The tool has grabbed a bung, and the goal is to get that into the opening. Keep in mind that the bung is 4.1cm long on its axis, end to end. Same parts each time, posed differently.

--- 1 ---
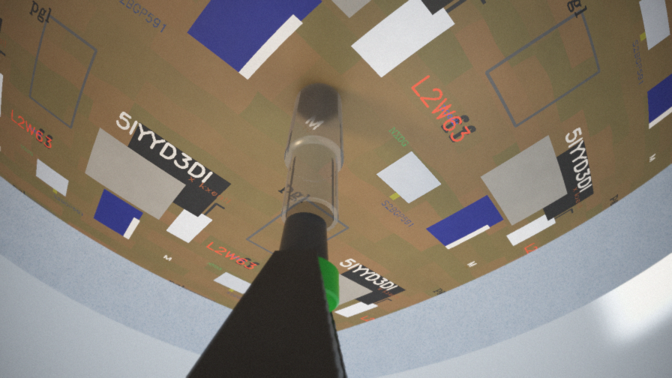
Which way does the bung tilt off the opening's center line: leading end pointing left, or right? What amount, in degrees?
0 degrees
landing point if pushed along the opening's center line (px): (305, 222)

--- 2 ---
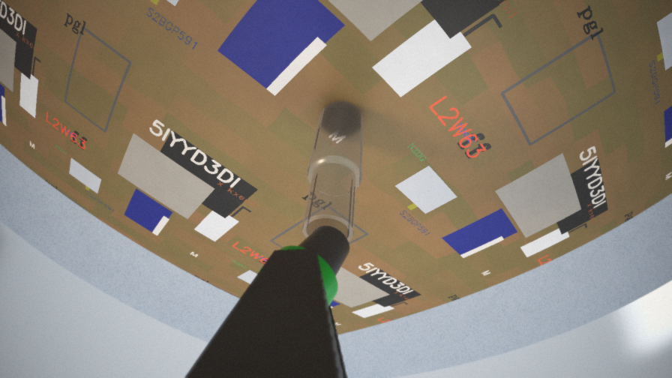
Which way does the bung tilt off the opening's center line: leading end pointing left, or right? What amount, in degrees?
21 degrees right
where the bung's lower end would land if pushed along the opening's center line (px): (332, 225)

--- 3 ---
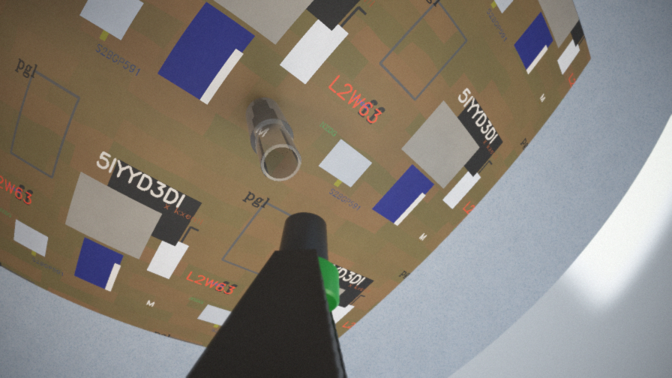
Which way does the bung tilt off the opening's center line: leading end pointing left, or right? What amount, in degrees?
20 degrees right
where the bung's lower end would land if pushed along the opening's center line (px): (281, 163)

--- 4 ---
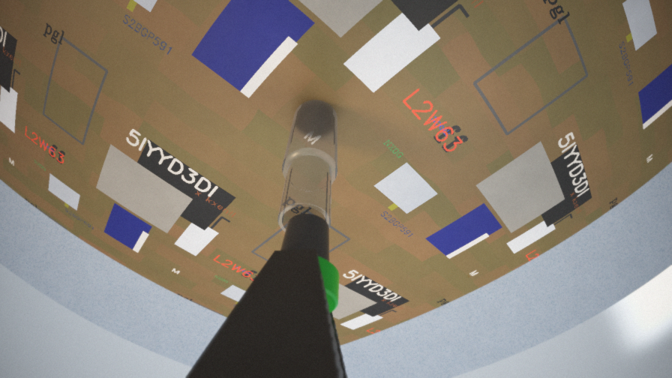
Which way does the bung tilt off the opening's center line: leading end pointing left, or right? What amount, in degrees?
2 degrees right
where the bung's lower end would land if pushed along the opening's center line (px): (309, 215)

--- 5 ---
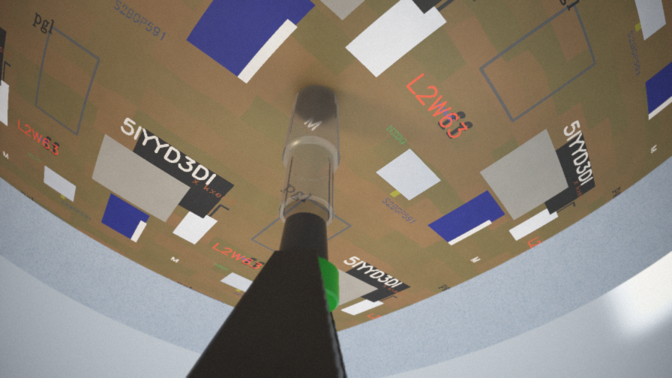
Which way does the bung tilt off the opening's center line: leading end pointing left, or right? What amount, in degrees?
0 degrees
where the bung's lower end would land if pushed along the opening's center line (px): (306, 215)

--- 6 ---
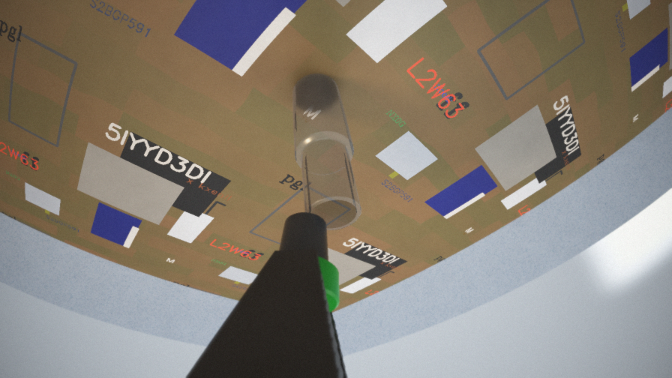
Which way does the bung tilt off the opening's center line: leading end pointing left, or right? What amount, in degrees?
7 degrees right
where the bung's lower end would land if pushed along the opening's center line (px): (304, 218)

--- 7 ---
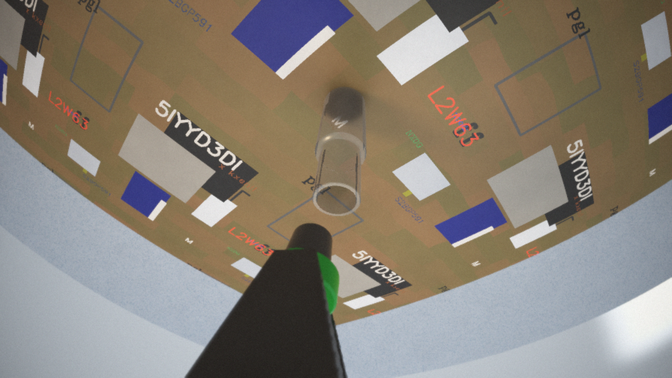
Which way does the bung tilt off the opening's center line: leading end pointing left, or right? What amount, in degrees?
3 degrees right
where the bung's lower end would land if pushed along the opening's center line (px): (318, 197)

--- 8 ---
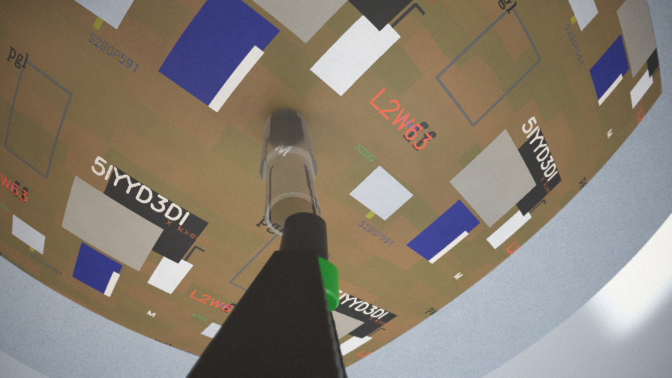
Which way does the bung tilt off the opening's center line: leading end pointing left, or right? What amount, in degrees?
9 degrees right
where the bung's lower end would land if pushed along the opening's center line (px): (304, 220)
